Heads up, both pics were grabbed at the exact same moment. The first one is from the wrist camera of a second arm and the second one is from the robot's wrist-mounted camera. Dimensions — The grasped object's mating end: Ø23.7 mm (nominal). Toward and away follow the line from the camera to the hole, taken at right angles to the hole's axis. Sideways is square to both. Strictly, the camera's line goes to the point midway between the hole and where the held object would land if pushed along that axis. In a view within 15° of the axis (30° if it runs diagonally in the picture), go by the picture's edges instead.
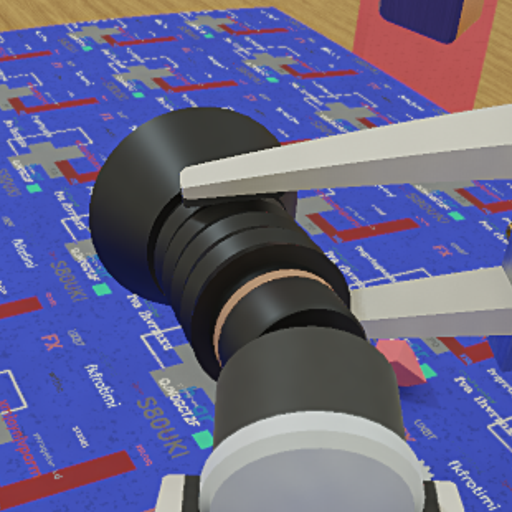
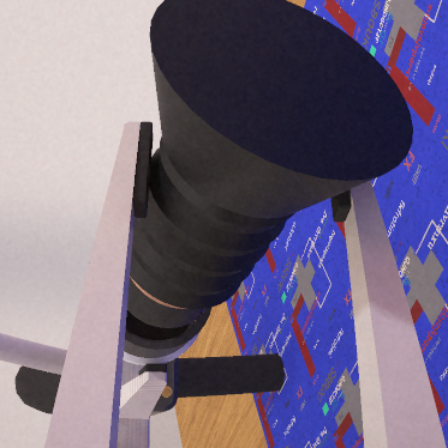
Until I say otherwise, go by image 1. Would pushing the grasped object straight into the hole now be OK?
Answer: Not yet. Swing the grasped object's back end 19.2 degrees to the right and 8.6 degrees nearer to the camera, pivoting on its tip. Then slide it straight in.
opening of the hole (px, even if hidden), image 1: (307, 396)
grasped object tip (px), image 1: (305, 369)
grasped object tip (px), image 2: (160, 288)
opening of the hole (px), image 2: (156, 293)
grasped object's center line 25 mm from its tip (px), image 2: (195, 229)
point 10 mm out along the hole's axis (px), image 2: (162, 284)
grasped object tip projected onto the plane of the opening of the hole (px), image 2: (156, 293)
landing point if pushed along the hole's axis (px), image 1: (306, 396)
